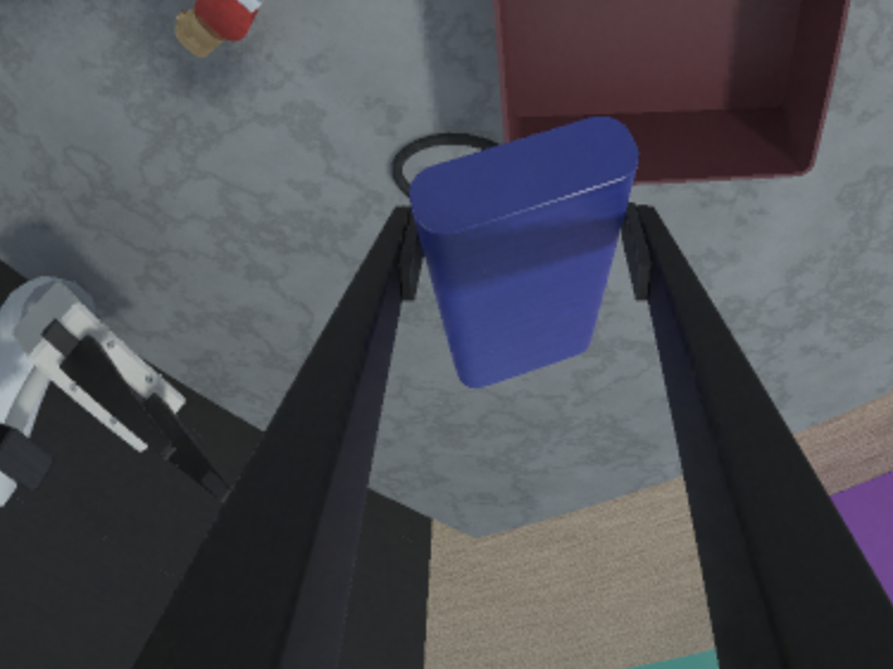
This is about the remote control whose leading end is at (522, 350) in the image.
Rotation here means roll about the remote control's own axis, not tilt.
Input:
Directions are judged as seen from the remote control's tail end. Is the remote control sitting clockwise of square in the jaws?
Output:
no
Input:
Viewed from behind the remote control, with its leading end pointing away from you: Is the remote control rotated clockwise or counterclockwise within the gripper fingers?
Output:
counterclockwise
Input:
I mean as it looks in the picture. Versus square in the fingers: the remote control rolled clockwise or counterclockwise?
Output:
counterclockwise
